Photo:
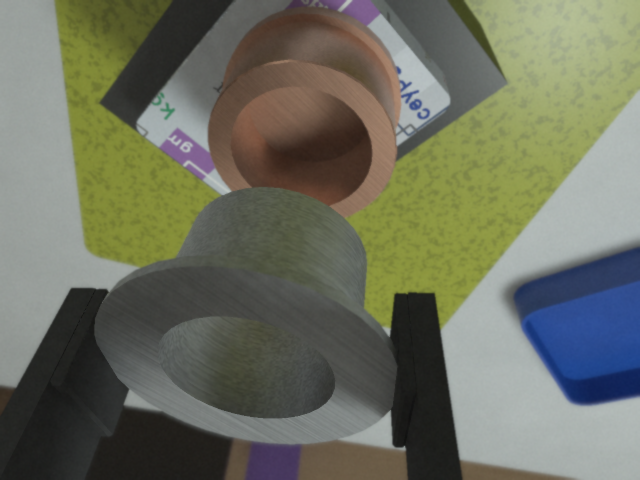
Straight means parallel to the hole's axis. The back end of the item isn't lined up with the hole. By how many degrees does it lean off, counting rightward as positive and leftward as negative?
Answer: -3°
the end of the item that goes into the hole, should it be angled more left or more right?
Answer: left
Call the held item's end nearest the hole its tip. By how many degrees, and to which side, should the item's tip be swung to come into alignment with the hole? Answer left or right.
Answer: 3 degrees, left
